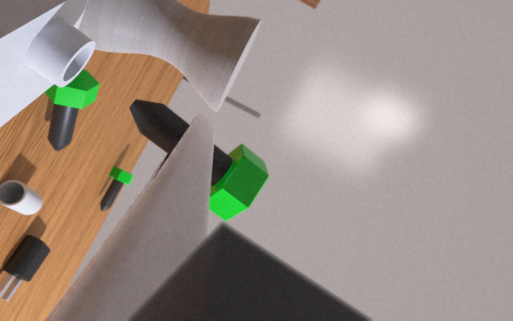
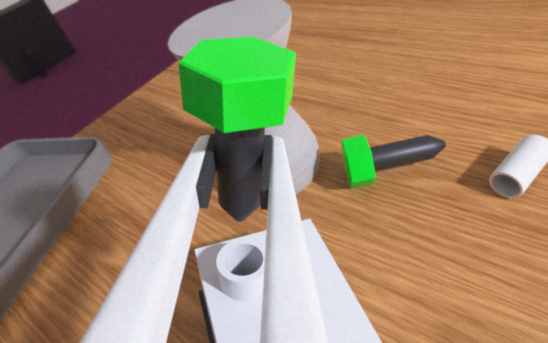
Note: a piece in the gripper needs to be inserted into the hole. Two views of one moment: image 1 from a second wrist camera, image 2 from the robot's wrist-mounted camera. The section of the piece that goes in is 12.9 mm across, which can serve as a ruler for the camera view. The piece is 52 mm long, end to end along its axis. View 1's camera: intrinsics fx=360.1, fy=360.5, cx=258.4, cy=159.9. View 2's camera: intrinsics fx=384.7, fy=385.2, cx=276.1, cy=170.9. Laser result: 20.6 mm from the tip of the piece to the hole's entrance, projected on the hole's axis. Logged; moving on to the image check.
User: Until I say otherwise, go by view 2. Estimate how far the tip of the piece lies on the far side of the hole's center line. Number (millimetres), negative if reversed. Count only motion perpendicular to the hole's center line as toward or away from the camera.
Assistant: 0

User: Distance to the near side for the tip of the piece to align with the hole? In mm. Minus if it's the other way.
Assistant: 0
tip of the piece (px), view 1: [132, 103]
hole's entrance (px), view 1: [77, 64]
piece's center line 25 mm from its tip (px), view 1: [191, 148]
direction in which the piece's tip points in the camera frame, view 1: [-0.74, -0.60, -0.31]
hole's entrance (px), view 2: [243, 259]
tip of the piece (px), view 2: [240, 217]
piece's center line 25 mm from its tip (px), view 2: [239, 151]
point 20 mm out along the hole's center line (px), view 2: [240, 218]
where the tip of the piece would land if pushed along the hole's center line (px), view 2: [243, 259]
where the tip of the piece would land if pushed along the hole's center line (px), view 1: [77, 64]

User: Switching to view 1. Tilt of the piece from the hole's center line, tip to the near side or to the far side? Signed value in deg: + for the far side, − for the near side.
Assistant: -2

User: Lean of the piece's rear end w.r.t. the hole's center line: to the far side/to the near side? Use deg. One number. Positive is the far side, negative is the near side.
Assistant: 2
